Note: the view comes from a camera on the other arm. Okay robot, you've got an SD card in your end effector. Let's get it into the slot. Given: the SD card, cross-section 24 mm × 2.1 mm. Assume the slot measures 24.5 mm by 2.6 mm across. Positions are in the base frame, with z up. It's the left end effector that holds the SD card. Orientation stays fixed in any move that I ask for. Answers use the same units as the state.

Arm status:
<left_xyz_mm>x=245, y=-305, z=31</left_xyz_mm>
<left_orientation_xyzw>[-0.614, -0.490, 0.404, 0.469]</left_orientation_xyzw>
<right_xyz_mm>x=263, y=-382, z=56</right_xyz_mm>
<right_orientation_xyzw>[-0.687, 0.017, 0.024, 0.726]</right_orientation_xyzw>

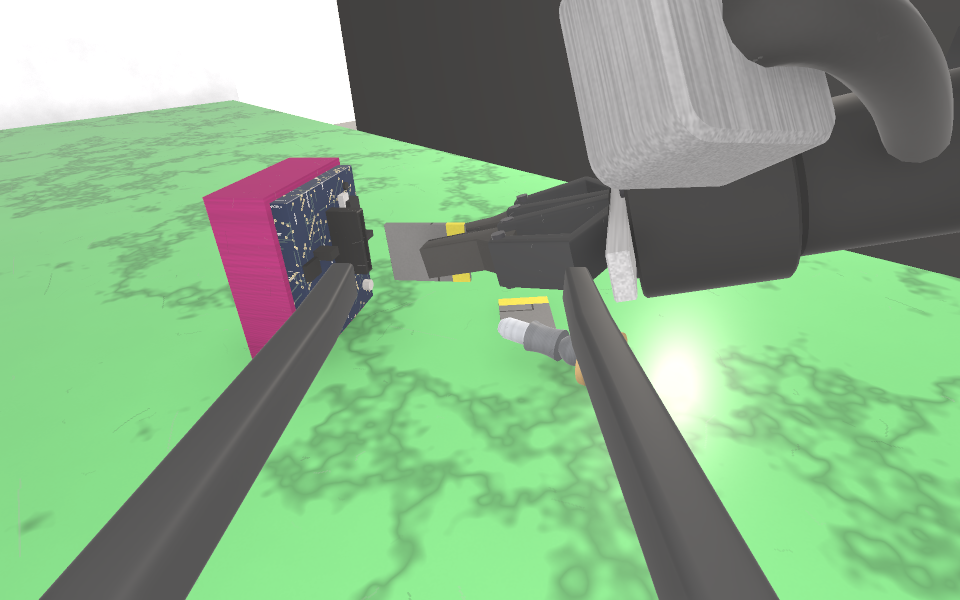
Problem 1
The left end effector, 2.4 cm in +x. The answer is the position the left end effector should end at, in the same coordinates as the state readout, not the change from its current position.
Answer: x=269, y=-305, z=31
